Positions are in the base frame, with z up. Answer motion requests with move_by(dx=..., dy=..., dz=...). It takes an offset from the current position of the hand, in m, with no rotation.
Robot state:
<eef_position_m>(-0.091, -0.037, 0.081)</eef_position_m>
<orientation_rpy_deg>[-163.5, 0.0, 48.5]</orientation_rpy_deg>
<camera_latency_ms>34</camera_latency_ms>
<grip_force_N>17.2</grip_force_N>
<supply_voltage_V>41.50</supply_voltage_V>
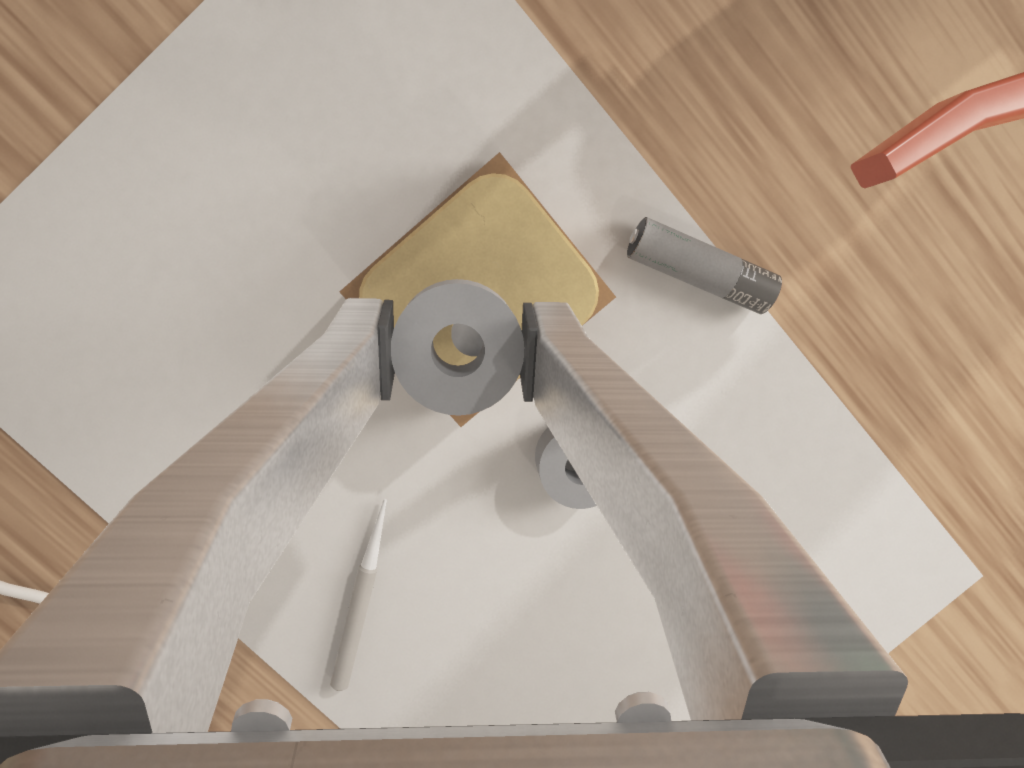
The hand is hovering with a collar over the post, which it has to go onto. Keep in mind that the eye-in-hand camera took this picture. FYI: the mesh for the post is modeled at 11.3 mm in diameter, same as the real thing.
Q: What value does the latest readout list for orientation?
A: [-163.5, 0.0, 48.5]
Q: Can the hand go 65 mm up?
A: move_by(dx=0.000, dy=0.000, dz=0.065)
